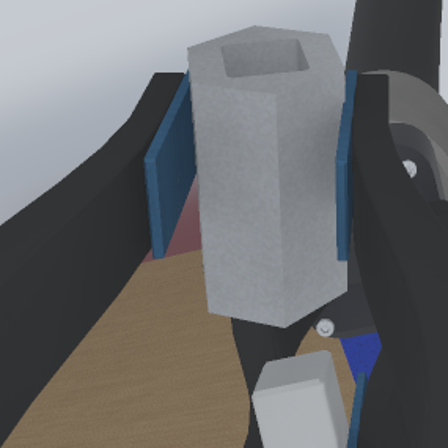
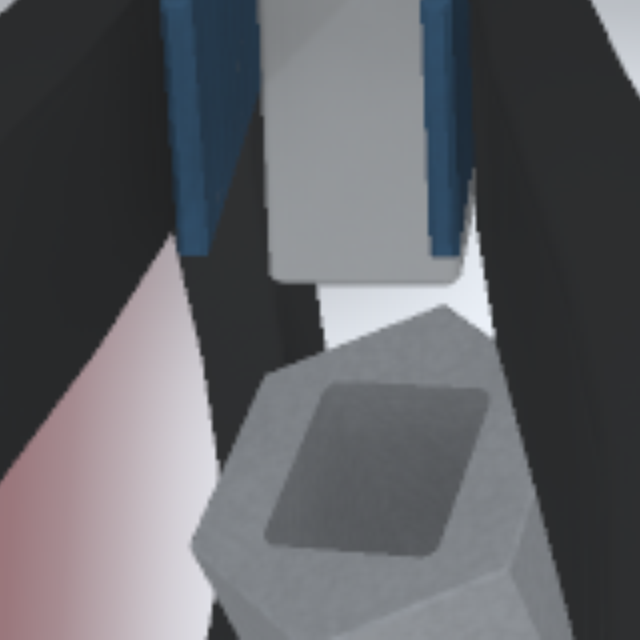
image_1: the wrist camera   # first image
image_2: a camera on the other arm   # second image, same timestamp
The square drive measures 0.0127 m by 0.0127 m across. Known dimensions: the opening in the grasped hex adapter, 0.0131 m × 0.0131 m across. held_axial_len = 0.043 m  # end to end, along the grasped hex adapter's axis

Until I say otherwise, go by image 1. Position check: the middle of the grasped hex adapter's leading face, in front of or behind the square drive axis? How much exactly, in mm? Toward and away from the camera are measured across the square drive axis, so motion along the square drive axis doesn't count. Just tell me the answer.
behind, 3 mm
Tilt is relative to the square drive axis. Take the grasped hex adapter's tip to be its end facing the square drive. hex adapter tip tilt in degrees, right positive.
-9.1
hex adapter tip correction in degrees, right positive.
9.1
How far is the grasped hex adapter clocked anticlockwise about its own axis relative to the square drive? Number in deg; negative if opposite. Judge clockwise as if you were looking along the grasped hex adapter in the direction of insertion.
+14.9
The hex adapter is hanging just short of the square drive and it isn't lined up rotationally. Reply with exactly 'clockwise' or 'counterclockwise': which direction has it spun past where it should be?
counterclockwise
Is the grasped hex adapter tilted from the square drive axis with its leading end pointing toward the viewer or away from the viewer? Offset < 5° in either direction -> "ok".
away
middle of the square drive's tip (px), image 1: (291, 370)
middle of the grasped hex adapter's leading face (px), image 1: (273, 278)
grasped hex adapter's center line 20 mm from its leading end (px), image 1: (269, 179)
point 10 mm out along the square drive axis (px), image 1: (278, 315)
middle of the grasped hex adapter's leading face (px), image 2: (379, 465)
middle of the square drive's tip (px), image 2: (377, 239)
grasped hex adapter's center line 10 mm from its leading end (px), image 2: (421, 555)
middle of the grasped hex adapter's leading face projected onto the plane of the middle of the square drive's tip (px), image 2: (372, 263)
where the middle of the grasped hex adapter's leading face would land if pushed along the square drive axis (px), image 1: (294, 362)
